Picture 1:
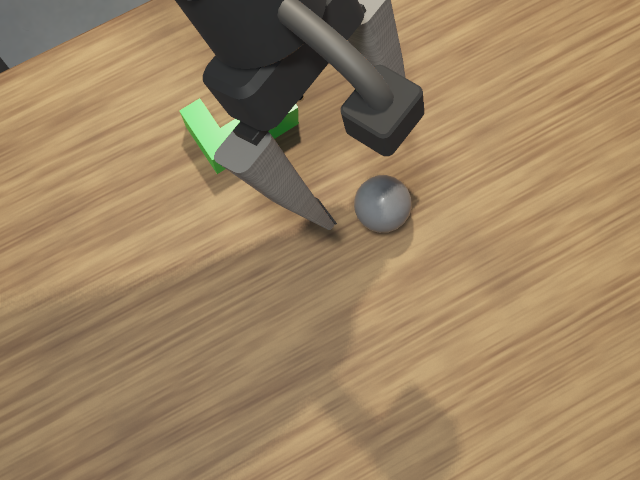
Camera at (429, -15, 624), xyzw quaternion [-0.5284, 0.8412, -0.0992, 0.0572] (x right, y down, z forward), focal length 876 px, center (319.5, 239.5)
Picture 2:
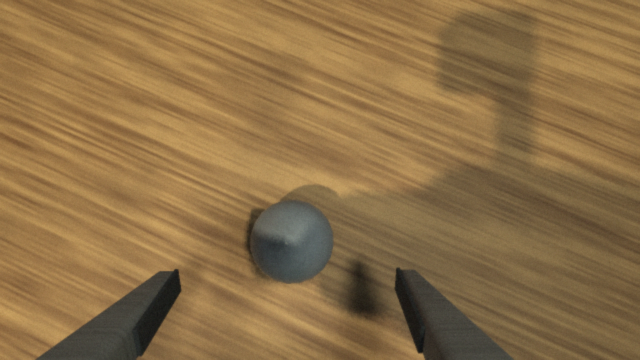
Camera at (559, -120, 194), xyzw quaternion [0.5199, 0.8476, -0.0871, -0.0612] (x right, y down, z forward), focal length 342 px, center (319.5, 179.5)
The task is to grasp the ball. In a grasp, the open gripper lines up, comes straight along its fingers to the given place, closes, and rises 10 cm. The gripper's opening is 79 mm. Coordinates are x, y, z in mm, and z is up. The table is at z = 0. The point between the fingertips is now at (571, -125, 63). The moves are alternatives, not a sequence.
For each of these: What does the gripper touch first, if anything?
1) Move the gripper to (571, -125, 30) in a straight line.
Nothing
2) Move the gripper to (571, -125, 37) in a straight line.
Nothing
